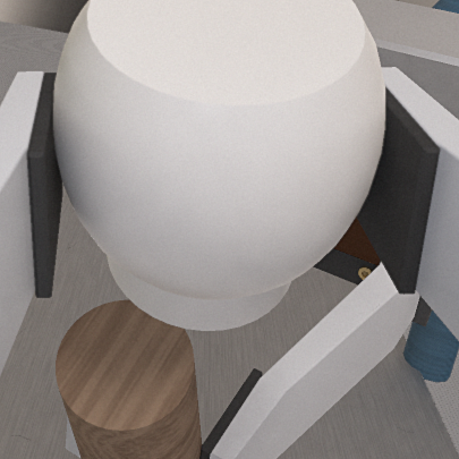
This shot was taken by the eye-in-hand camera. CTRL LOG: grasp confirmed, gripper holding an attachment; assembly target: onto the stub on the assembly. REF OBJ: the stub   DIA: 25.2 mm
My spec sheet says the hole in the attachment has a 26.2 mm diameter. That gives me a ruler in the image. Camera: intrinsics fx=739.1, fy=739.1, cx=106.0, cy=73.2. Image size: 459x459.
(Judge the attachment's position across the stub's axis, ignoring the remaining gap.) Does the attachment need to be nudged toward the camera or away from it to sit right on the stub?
Toward it
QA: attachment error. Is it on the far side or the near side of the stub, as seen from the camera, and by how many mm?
Far side, 8.9 mm
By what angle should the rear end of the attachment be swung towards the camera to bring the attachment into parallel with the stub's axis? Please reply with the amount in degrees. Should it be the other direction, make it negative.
0
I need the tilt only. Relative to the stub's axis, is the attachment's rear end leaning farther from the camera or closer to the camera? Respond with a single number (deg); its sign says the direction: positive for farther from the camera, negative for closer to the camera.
0
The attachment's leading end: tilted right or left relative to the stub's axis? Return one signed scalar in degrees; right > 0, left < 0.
-6
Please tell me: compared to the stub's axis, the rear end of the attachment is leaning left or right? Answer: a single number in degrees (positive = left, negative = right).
-6
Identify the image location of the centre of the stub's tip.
[124, 360]
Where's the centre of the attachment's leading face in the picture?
[199, 247]
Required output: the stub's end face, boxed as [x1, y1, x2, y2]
[55, 300, 193, 429]
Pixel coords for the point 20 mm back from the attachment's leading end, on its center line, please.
[207, 167]
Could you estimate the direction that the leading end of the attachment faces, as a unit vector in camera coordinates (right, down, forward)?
[0.01, 0.78, 0.63]
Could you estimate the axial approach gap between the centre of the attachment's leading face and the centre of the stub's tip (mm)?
17.8
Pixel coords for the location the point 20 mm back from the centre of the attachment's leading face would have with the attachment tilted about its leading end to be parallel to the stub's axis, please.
[193, 168]
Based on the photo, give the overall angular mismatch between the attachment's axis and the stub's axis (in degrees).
6
